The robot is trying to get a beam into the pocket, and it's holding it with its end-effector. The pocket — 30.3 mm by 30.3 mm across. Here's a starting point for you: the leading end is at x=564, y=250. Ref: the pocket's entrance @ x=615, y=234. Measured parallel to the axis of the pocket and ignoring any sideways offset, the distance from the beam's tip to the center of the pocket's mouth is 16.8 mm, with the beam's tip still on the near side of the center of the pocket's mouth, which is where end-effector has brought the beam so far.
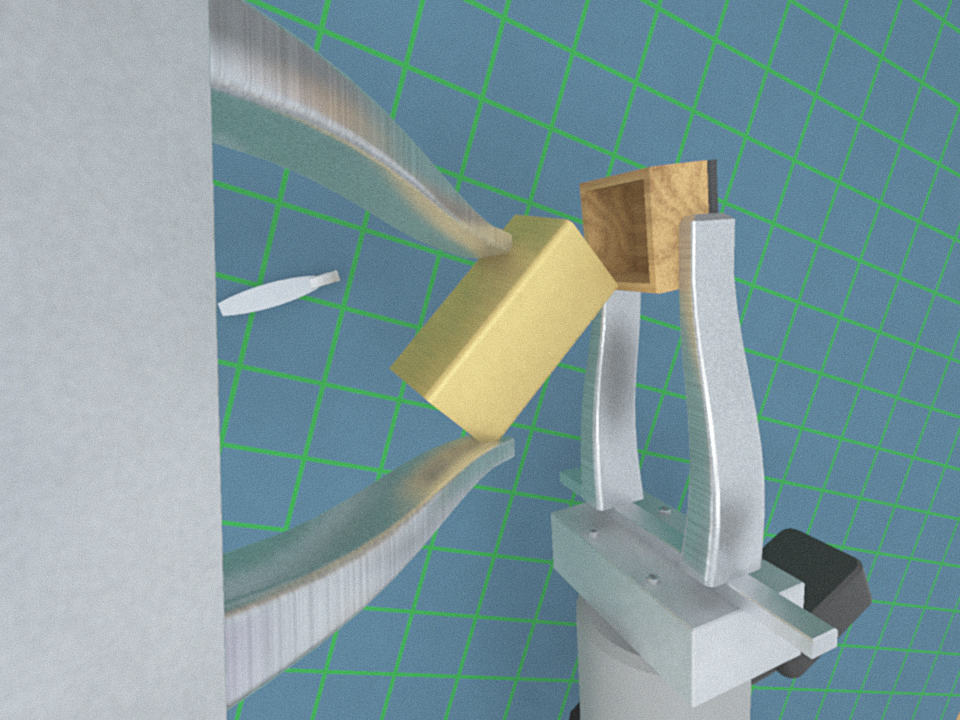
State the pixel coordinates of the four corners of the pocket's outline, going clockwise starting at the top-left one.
x=584, y=191, x=643, y=179, x=650, y=283, x=592, y=280
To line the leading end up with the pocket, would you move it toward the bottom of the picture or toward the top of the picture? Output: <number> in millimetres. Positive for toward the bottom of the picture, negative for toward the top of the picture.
-2
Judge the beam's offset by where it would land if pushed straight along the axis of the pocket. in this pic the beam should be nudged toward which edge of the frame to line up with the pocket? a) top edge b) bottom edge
a
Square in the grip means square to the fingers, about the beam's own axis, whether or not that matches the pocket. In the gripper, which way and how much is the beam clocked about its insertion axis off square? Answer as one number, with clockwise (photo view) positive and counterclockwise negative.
24.4°
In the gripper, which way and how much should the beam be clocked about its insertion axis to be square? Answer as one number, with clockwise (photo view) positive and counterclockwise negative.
-24.4°
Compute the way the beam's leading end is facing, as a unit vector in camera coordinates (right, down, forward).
[0.62, -0.78, 0.11]
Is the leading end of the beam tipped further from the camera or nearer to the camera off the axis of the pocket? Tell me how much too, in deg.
3.8° nearer
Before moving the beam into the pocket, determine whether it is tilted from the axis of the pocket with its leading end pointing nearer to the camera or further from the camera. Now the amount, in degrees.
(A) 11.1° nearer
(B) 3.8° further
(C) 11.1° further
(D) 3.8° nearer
D
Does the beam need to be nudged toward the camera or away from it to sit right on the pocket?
Toward it
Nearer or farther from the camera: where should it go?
nearer
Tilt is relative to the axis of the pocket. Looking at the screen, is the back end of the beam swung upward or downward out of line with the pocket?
downward
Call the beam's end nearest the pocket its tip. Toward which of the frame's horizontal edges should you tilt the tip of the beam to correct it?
Toward the bottom edge
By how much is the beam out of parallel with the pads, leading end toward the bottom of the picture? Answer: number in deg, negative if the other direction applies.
-50.0
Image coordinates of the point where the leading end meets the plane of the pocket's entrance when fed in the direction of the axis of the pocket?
x=608, y=243
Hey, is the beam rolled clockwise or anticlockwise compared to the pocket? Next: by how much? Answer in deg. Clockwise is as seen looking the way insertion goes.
10.0° clockwise
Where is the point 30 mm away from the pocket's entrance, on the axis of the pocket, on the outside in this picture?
x=533, y=248
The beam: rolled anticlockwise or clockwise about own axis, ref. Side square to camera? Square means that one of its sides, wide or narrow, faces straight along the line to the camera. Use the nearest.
clockwise
